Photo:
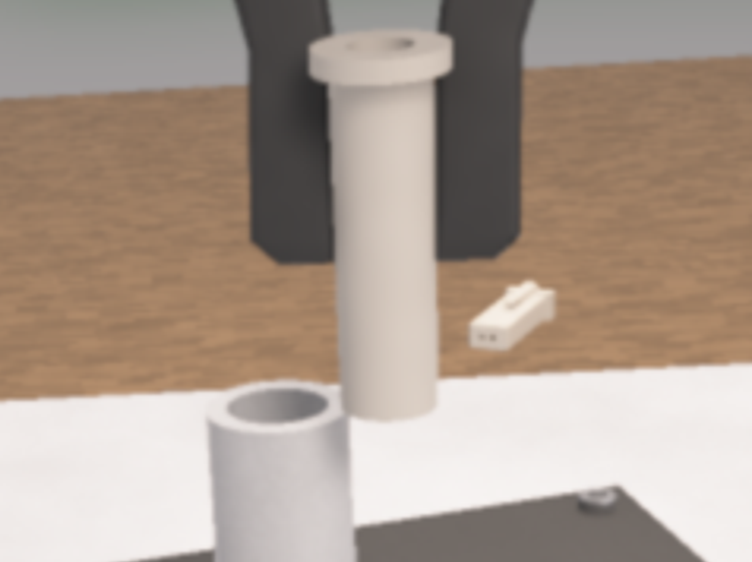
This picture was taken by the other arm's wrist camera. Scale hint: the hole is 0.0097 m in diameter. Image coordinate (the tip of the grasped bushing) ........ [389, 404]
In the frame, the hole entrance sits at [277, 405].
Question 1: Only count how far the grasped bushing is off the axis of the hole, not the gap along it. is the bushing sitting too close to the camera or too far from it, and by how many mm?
too close to the camera, 7.8 mm
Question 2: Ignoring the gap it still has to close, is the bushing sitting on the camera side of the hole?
Yes
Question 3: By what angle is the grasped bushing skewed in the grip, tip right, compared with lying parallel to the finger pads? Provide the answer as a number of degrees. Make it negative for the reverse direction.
0
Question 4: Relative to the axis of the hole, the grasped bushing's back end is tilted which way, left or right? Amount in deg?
0°
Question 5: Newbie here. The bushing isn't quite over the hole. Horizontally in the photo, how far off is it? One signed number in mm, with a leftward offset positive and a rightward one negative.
-10.2 mm
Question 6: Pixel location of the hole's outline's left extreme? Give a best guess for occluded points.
[225, 408]
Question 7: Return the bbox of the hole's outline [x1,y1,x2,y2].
[226, 387, 328, 424]
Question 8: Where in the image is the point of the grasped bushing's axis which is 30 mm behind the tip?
[380, 65]
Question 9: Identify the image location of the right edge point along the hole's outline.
[329, 403]
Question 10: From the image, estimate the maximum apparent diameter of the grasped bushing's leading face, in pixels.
97 px
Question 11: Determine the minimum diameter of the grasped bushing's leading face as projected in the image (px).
35 px
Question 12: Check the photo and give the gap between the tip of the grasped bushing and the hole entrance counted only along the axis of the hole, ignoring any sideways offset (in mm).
2.6 mm
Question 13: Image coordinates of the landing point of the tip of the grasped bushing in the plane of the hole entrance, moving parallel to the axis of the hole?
[389, 431]
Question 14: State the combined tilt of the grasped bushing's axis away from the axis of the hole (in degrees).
0°
